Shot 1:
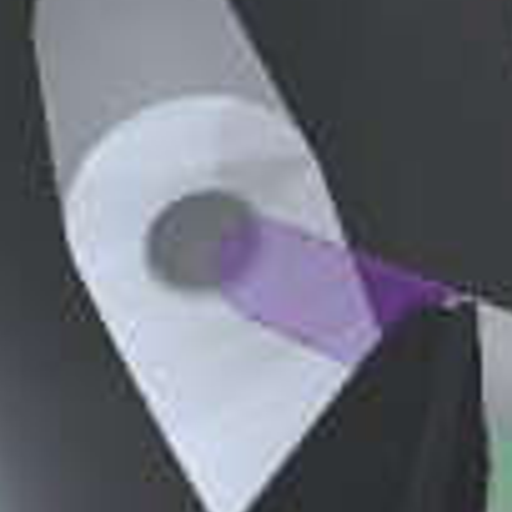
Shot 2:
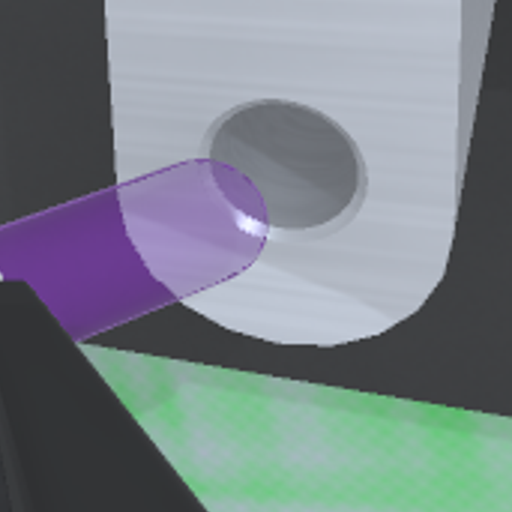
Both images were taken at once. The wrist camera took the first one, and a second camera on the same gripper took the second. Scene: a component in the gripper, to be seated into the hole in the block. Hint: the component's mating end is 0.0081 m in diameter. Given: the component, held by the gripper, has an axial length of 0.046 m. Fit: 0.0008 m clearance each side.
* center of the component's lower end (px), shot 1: (228, 253)
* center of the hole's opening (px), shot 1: (206, 246)
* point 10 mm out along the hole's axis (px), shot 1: (232, 313)
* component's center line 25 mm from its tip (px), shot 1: (480, 362)
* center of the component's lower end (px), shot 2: (246, 203)
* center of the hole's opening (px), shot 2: (280, 172)
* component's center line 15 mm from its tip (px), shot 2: (71, 271)
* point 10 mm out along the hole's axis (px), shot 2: (250, 250)
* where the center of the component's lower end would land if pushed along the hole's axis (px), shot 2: (256, 179)
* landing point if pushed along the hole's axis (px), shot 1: (220, 232)

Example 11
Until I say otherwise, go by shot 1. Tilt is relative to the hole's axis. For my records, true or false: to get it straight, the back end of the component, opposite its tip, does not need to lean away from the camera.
True

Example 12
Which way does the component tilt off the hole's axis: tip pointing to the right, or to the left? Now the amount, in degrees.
left, 32°

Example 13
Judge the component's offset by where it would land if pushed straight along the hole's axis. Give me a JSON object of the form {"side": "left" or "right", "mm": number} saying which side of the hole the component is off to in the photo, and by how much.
{"side": "right", "mm": 1.5}

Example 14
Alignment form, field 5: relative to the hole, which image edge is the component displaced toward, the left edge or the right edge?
Right edge

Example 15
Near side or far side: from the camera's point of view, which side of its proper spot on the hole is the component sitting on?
Near side
